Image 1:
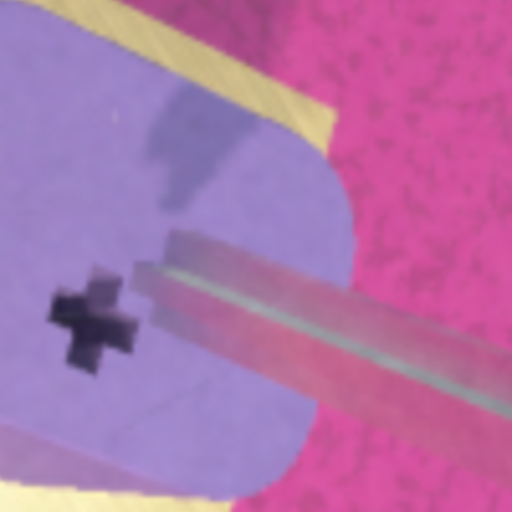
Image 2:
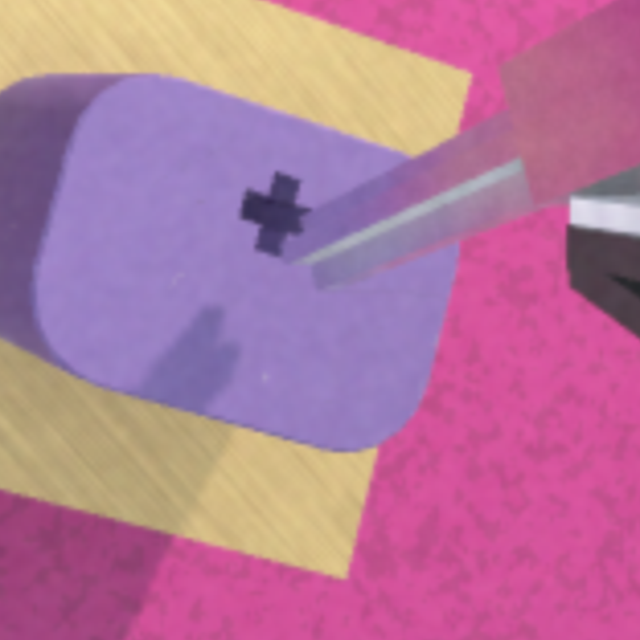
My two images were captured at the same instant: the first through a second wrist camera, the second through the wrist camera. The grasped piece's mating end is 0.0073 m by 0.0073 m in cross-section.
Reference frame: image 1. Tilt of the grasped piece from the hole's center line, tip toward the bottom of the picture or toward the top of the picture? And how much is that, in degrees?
Up, 19°
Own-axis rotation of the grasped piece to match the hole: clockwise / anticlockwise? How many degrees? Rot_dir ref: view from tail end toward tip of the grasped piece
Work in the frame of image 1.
Clockwise, 18°
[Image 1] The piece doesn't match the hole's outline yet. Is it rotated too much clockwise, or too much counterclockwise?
It's rotated too much counterclockwise.
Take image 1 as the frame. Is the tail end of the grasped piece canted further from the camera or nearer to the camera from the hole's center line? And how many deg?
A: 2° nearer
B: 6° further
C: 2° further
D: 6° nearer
C
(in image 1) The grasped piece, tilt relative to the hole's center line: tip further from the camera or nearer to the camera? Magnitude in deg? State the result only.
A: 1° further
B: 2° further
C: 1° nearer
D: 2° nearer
D
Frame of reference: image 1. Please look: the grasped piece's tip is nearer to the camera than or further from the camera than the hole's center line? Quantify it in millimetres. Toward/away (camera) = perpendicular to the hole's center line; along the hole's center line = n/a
Further, 1.1 mm
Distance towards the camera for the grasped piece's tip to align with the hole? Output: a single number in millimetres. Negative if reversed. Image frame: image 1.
1.1
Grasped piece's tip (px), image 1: (166, 275)
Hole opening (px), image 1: (94, 320)
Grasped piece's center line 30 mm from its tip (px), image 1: (482, 407)
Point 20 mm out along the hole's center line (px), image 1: (266, 308)
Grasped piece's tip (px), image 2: (316, 253)
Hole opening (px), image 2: (277, 214)
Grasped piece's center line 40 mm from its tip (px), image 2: (579, 133)
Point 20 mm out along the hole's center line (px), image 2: (399, 235)
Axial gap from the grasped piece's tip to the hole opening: 8.1 mm
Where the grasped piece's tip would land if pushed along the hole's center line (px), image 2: (271, 244)
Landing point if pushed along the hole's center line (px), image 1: (102, 281)
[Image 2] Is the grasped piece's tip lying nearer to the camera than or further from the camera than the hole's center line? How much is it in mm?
Nearer, 0.1 mm
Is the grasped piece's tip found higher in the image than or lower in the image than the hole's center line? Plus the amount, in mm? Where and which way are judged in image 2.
Lower, 3.1 mm
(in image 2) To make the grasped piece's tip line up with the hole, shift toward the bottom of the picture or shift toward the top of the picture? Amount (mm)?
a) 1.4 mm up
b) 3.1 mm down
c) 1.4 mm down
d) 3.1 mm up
d
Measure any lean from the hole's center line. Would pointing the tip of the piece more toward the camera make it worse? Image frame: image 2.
No
